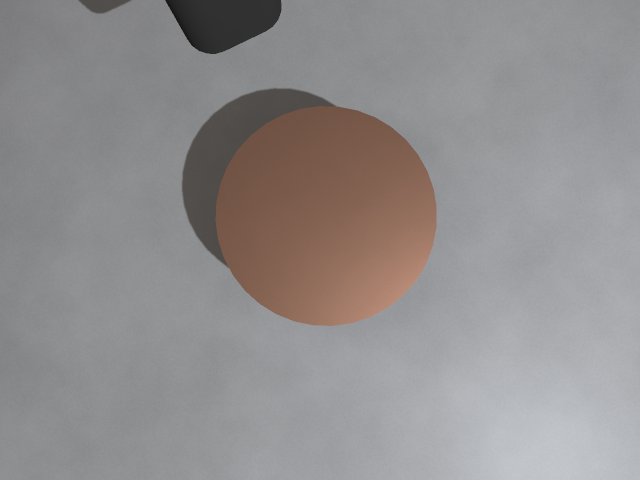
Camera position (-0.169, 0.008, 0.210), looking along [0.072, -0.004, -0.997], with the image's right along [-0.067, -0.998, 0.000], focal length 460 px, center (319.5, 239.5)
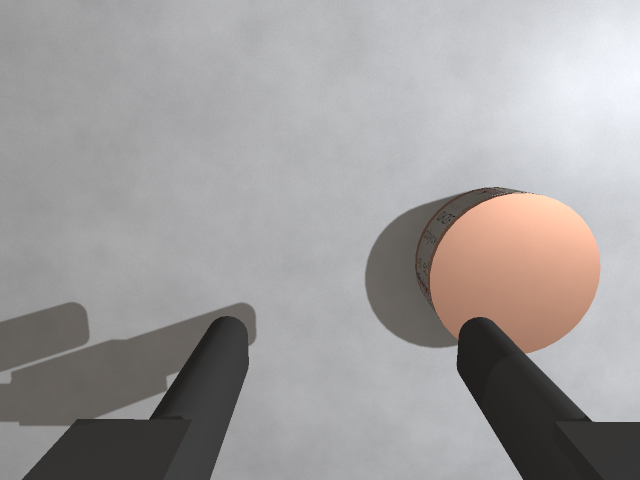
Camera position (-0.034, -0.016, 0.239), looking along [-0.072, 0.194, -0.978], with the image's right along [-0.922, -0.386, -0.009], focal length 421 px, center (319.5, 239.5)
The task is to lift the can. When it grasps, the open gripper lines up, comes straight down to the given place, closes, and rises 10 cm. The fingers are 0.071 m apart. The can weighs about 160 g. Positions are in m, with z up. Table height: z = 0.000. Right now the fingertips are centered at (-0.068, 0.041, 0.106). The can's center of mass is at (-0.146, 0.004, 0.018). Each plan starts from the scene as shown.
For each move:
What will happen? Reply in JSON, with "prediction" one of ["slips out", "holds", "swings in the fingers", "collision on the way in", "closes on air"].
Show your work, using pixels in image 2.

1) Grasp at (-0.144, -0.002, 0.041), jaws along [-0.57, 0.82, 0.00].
Open fingertips: (514, 196) and (530, 335)
Their height above the table: 0.041 m
Way in: clear.
Between the pads: nothing. They close 0.006 m short of it.
Answer: {"prediction": "closes on air"}

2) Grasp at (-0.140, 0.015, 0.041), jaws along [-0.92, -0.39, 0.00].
Open fingertips: (425, 295) and (570, 295)
Their height above the table: 0.041 m
Way in: clear.
Between the pads: nothing. They close 0.006 m short of it.
Answer: {"prediction": "closes on air"}
